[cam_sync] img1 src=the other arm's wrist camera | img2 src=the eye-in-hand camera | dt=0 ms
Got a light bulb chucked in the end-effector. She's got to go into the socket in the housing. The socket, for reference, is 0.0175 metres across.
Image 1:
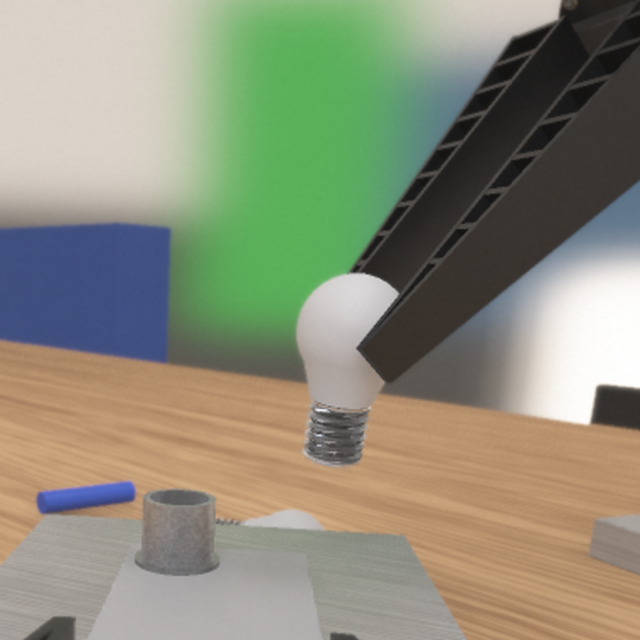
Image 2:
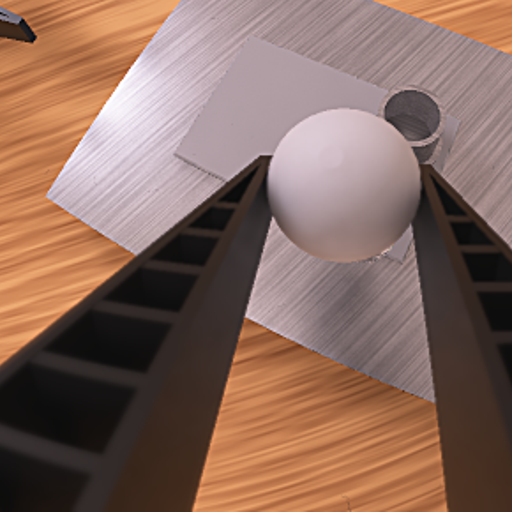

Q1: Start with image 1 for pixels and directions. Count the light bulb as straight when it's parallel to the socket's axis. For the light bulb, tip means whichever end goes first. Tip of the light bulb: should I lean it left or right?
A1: Right.
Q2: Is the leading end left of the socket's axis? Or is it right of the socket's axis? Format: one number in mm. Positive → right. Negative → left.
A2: 42.2
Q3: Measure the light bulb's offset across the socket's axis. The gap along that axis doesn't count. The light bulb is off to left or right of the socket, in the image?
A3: Right
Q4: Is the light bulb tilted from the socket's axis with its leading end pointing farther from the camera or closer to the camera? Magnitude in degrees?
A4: 9 degrees farther
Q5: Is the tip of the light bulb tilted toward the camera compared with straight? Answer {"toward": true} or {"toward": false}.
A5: {"toward": false}
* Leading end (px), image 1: (331, 457)
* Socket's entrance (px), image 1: (179, 497)
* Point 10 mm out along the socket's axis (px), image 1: (180, 463)
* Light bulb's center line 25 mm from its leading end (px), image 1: (346, 370)
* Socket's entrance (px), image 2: (412, 115)
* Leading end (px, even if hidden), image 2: (365, 231)
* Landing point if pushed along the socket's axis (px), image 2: (362, 243)
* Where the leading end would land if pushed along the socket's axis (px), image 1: (327, 503)
